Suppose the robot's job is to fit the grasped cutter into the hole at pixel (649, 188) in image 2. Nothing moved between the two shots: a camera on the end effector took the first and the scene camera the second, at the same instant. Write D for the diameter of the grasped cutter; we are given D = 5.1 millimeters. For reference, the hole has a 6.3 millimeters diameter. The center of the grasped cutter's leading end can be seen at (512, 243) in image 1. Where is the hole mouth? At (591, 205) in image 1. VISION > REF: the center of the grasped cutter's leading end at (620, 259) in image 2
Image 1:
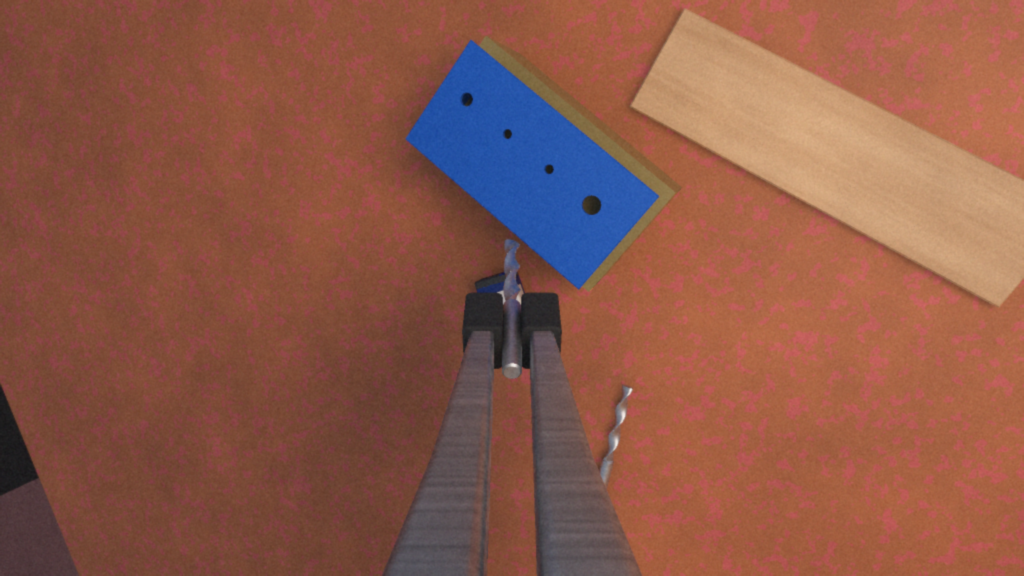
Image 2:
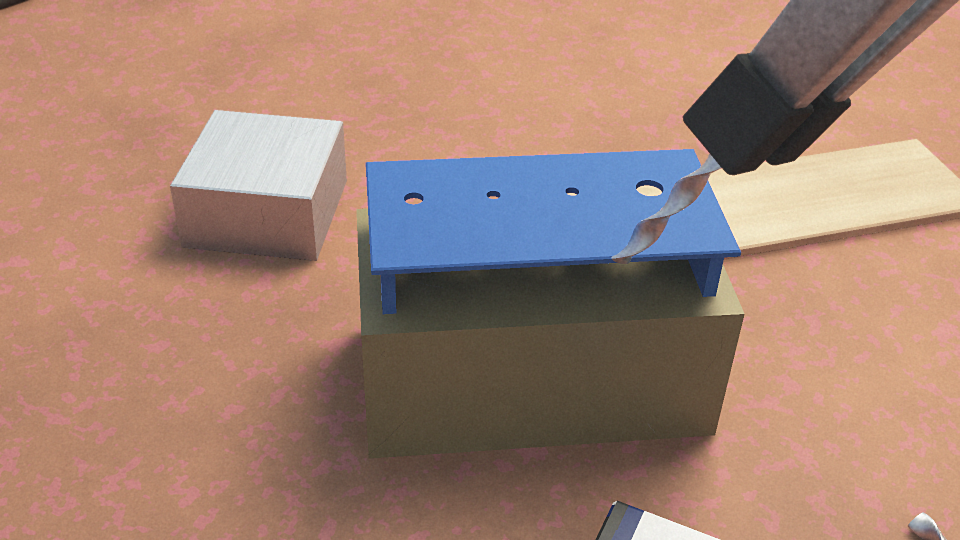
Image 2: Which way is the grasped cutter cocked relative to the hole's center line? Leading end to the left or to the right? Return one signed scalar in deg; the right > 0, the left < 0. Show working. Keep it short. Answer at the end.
Leading end at (620, 259)
20 mm back along its center line: (680, 197)
If it were straight, that would be at (631, 180)
The difference has a component of 50.1 px to the right
At about 5.16 px/mm, that's 50.1 / 5.16 = 9.7 mm
Its tail end leans asin(9.7 / 20) = 29° that way, so its leading end points to the left
So: -29
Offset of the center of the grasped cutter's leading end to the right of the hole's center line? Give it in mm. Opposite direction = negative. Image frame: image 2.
-3.9
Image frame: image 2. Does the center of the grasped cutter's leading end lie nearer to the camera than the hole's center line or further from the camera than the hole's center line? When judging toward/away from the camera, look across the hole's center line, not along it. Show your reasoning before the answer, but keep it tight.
Leading end at (620, 259), hole at (649, 188)
Gap along the axis ≈ 1.2 mm
Pushed straight in, it lands at (620, 264)
Its miss has a component of 79.5 px nearer to the camera
Scale that way ≈ 2.76 px/mm
Offset = 79.5 / 2.76 = 28.8 mm
So: Nearer
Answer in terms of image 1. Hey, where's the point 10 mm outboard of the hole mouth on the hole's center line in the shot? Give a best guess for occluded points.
(585, 207)
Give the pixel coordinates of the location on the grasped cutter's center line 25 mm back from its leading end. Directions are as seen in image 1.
(512, 285)
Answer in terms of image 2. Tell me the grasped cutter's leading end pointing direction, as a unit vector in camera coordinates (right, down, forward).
[-0.50, 0.61, 0.62]
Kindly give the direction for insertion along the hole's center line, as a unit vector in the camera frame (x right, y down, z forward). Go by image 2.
[-0.03, 0.77, 0.64]
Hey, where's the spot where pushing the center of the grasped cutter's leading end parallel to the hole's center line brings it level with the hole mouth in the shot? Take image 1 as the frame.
(513, 242)
